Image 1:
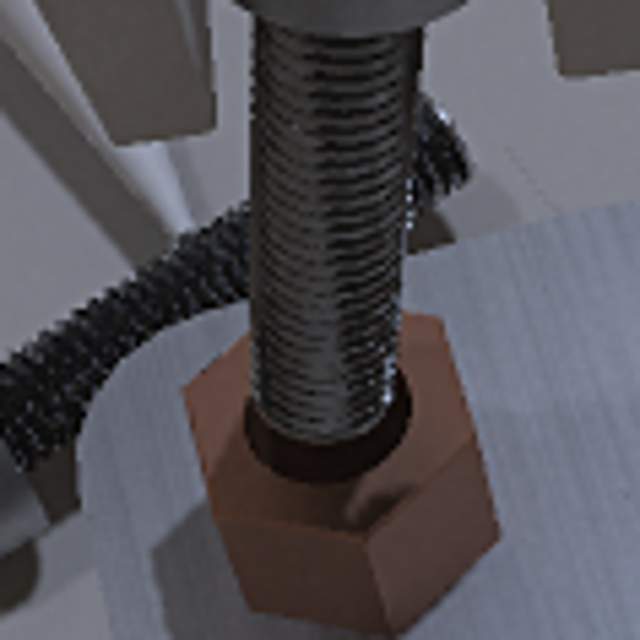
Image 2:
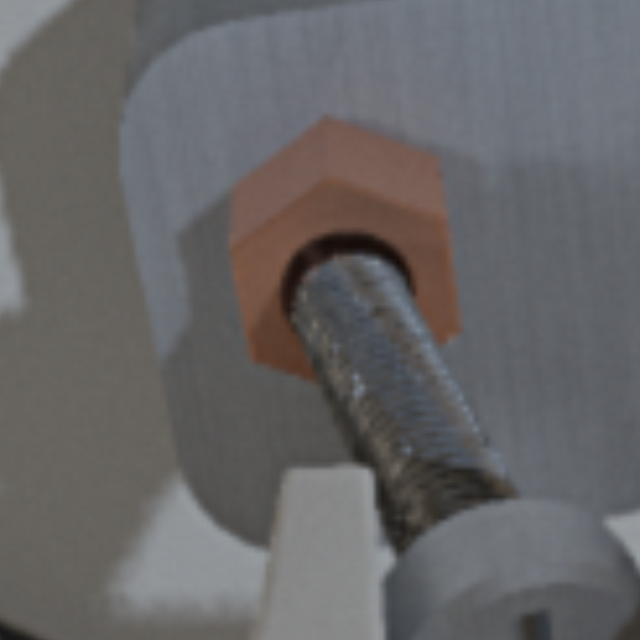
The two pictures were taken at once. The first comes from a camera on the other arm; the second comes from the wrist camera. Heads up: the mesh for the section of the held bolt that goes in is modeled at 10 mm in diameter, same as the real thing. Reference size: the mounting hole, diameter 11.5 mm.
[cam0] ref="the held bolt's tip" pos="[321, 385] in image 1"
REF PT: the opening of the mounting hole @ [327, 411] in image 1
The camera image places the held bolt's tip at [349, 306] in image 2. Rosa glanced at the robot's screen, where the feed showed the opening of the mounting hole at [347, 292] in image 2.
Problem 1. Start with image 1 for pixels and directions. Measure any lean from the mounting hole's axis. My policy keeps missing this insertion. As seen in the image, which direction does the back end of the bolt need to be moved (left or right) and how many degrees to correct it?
Left, 10 degrees
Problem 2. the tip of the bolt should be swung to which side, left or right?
right
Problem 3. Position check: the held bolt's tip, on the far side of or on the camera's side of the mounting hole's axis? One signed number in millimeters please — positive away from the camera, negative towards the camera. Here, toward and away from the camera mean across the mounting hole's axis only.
+0.2
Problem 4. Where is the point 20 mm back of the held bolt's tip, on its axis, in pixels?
[330, 209]
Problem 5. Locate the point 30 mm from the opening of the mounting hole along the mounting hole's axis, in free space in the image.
[247, 151]
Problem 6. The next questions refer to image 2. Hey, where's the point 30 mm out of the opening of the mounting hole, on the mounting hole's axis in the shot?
[357, 469]
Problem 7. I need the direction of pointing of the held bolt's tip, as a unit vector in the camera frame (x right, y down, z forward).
[-0.19, -0.51, 0.84]
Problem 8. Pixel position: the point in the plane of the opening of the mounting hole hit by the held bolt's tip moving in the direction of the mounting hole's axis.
[348, 290]
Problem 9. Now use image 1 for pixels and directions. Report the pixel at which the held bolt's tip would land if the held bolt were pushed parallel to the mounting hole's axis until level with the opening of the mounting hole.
[329, 409]
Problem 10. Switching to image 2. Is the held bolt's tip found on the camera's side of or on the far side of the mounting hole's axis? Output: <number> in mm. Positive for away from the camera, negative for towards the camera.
-0.2
